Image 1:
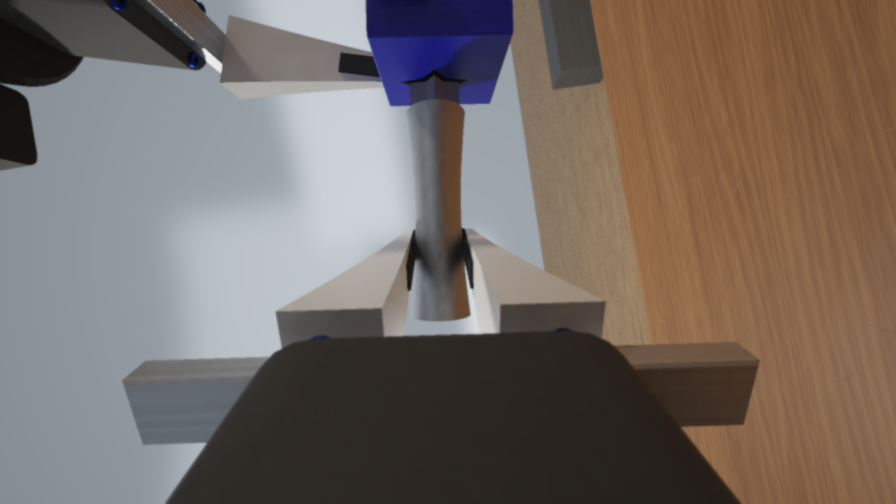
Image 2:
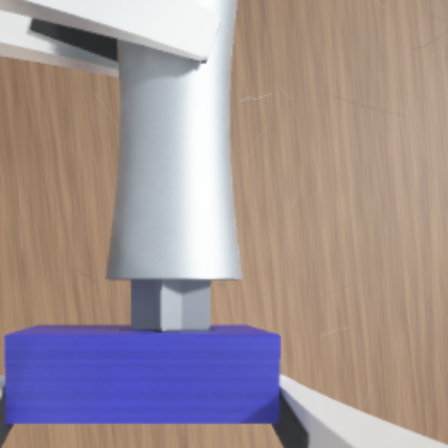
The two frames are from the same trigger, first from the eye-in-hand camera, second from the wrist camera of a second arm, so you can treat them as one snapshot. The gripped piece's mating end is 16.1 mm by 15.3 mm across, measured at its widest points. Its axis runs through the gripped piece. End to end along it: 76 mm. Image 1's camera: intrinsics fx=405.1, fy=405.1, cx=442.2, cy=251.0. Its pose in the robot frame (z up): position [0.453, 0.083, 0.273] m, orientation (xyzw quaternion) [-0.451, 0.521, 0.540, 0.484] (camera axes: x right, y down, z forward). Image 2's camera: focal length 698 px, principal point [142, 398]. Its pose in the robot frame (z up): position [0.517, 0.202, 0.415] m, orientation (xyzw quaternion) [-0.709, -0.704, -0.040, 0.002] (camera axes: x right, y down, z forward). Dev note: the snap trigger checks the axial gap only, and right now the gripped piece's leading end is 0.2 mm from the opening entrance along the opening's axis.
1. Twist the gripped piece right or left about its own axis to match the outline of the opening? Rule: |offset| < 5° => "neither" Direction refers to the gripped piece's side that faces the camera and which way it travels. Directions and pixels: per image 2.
neither

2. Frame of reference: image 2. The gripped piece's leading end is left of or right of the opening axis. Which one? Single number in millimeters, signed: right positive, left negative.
0.0

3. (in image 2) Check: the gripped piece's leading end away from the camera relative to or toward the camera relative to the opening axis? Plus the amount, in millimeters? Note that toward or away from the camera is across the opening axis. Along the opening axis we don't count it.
0.0 mm
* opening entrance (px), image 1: [434, 85]
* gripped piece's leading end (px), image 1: [434, 85]
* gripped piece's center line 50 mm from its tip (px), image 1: [439, 235]
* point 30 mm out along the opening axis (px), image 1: [437, 175]
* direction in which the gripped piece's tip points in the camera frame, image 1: [-0.03, -1.00, 0.01]
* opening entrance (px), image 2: [173, 329]
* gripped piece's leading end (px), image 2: [173, 328]
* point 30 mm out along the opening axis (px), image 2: [174, 173]
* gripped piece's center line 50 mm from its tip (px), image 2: [175, 63]
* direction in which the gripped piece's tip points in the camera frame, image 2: [0.00, 0.99, 0.15]
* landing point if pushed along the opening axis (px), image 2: [173, 329]
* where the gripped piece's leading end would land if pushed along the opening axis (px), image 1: [434, 85]
